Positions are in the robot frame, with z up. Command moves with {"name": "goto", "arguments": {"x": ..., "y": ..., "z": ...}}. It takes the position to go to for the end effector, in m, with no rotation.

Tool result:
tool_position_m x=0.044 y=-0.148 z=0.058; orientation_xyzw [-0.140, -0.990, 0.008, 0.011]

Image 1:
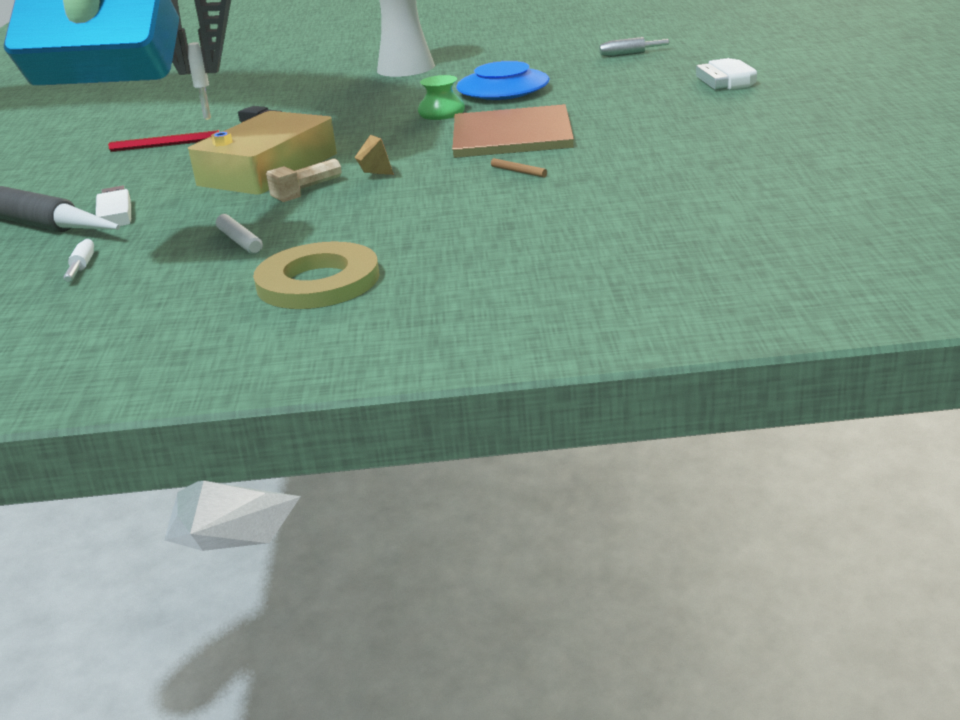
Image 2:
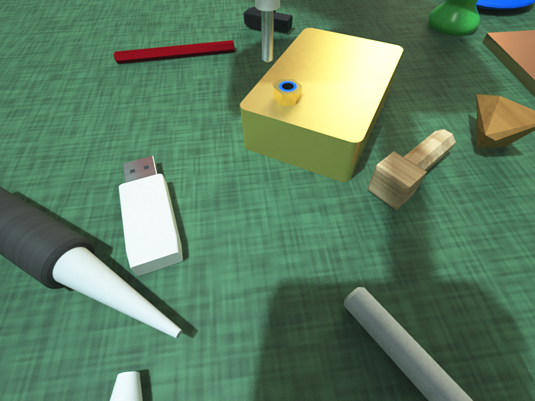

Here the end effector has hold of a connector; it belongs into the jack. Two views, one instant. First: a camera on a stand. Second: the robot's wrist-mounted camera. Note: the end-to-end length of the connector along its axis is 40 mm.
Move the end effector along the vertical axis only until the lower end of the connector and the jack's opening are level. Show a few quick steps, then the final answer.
Now at x=0.044 y=-0.148 z=0.058
Move by x=0.000 y=0.000 z=-0.007
x: 0.044 + 0.000 = 0.044
y: -0.148 + 0.000 = -0.148
z: 0.058 - 0.007 = 0.051
Final answer: {"name": "goto", "arguments": {"x": 0.044, "y": -0.148, "z": 0.051}}

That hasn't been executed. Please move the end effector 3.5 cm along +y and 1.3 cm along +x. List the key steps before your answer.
Now at x=0.044 y=-0.148 z=0.058
Move by x=0.013 y=0.035 z=0.000
x: 0.044 + 0.013 = 0.057
y: -0.148 + 0.035 = -0.113
z: 0.058 + 0.000 = 0.058
Final answer: {"name": "goto", "arguments": {"x": 0.057, "y": -0.113, "z": 0.058}}
